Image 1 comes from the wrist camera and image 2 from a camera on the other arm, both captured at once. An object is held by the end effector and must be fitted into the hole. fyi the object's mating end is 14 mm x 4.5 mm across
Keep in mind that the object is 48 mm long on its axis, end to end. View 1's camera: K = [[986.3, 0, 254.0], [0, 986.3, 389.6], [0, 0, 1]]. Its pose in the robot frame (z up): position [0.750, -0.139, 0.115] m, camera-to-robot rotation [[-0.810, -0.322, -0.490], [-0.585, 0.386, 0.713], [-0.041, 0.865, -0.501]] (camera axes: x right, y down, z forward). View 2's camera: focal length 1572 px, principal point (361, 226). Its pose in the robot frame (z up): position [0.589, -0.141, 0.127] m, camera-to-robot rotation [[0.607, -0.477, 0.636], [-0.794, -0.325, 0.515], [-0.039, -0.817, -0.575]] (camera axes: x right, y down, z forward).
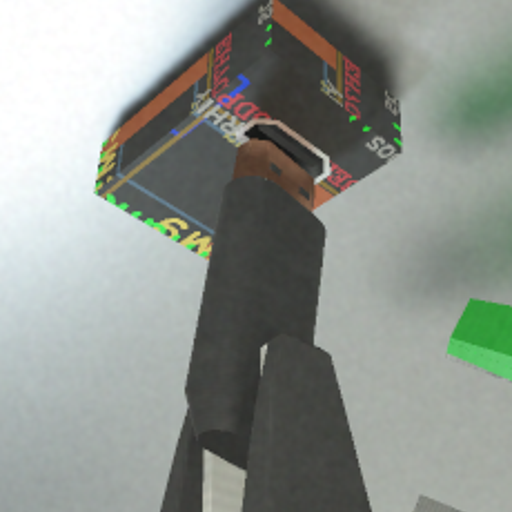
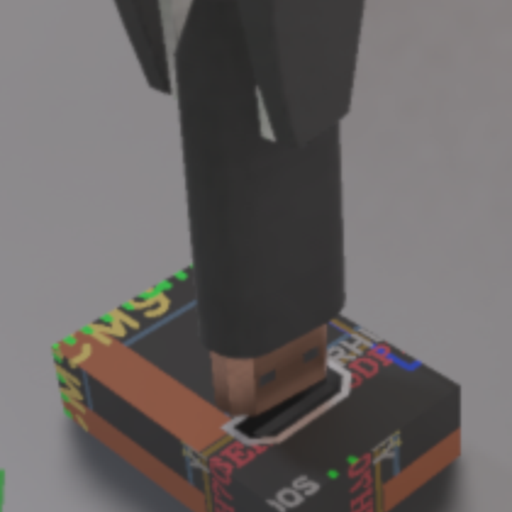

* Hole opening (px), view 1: (288, 150)
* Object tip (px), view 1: (282, 166)
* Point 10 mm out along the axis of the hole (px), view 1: (287, 202)
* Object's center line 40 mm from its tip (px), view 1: (247, 396)
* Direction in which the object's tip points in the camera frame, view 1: [0.12, -0.85, 0.51]
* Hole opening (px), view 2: (294, 404)
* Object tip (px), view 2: (278, 389)
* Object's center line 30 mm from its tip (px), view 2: (263, 148)
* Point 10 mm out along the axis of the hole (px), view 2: (288, 334)
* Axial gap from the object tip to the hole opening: 1.5 mm
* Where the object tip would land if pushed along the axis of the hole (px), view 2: (279, 399)
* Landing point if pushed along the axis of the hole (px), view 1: (282, 158)
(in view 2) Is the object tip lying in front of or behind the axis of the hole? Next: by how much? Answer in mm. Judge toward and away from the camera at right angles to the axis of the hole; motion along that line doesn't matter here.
Behind, 1.1 mm
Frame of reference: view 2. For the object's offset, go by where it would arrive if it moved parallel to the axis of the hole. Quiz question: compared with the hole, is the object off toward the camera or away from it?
Away from it
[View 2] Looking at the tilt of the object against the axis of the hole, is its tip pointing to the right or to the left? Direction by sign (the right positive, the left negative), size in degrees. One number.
-1
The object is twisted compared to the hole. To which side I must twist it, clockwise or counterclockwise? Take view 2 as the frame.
Counterclockwise
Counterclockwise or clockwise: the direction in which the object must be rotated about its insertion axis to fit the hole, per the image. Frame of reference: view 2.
counterclockwise
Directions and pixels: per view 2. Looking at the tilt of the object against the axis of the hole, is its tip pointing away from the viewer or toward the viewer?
Toward
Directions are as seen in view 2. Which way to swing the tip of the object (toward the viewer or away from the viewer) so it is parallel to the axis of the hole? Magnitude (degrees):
Away, 5°
